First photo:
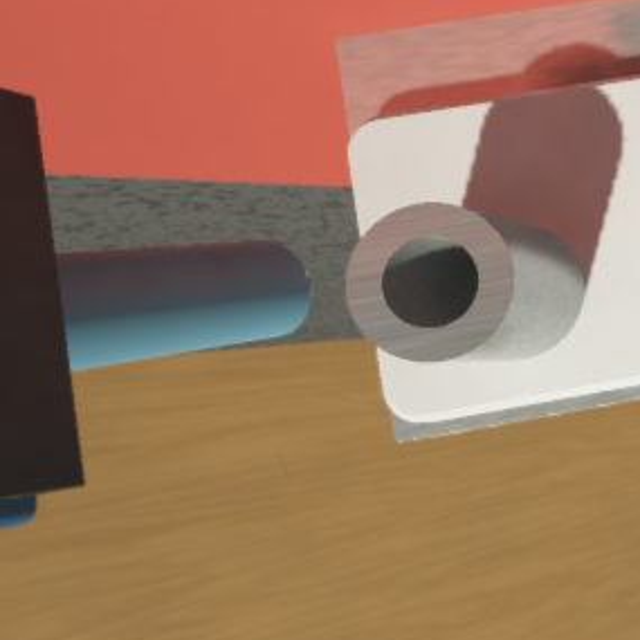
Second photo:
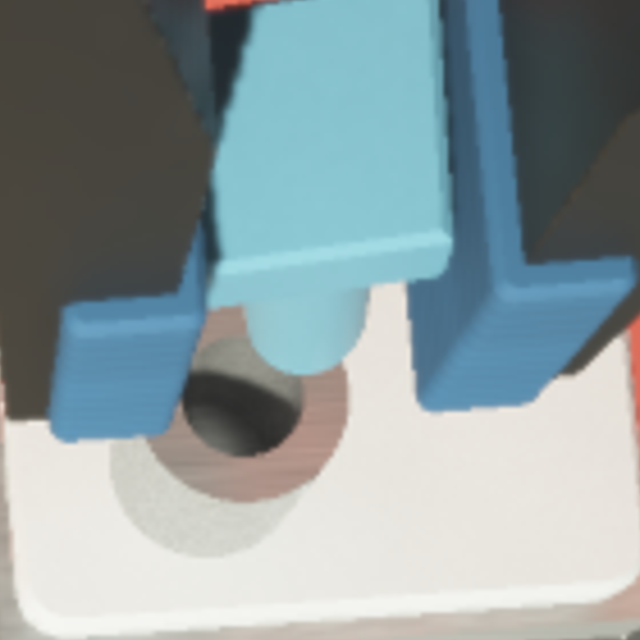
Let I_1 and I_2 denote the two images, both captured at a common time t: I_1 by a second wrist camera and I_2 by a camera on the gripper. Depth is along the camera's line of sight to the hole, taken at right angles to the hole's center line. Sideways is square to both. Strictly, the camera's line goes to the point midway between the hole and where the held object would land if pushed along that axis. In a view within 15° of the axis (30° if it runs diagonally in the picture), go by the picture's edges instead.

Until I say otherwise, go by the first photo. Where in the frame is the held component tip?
(278, 287)

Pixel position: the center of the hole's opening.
(430, 282)

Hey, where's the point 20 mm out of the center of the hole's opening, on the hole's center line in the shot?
(279, 264)

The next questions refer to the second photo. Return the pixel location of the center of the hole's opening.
(242, 396)

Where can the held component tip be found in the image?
(306, 316)

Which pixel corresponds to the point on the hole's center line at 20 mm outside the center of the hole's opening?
(302, 290)

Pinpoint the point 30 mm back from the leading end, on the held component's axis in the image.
(309, 183)

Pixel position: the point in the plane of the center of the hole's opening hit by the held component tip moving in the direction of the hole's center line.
(244, 421)

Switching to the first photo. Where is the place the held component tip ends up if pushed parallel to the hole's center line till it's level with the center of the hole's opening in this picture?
(433, 300)

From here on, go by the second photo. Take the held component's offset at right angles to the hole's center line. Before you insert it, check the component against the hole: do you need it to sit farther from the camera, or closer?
Farther

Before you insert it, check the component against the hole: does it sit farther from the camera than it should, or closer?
Closer

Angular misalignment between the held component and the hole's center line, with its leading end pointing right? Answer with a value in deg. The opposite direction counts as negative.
7

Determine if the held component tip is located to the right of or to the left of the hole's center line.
right

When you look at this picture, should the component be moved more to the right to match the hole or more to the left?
left

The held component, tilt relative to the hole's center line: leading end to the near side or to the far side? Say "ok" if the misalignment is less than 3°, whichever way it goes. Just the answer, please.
far side

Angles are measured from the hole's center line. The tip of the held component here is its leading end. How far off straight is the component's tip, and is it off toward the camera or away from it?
15°, away from the camera
